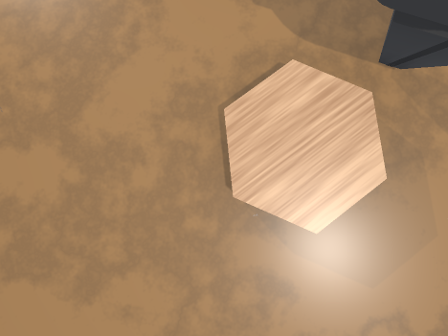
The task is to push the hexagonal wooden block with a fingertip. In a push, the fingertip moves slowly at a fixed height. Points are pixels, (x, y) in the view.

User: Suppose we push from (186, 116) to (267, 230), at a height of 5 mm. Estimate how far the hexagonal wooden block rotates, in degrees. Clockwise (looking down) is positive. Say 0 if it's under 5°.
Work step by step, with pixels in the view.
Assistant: In the view, it goes mostly down.
The center of mass is at (301, 145).
The push's line passes left of the center of mass.
Pushing down, left of the center of mass, turns it counterclockwise.
Answer: -24
